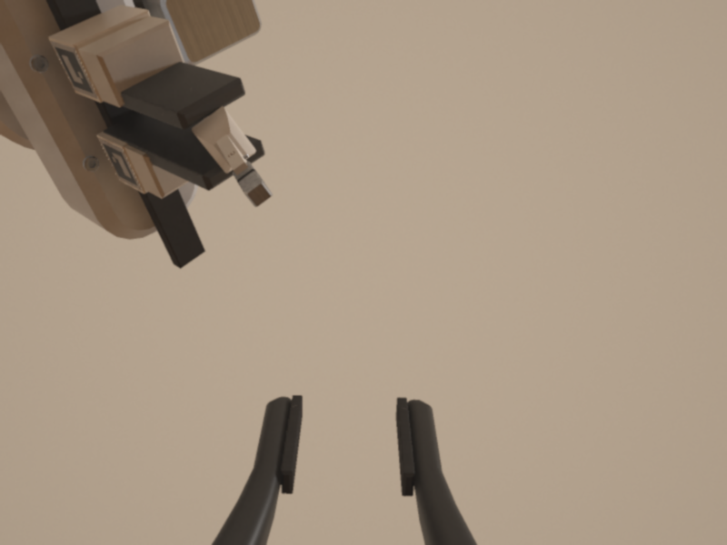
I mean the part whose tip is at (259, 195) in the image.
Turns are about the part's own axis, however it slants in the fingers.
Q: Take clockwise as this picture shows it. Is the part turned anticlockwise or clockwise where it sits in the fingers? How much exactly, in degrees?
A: anticlockwise, 16.8 degrees
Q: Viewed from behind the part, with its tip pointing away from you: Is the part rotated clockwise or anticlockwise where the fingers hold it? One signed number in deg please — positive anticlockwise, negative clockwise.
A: -16.8
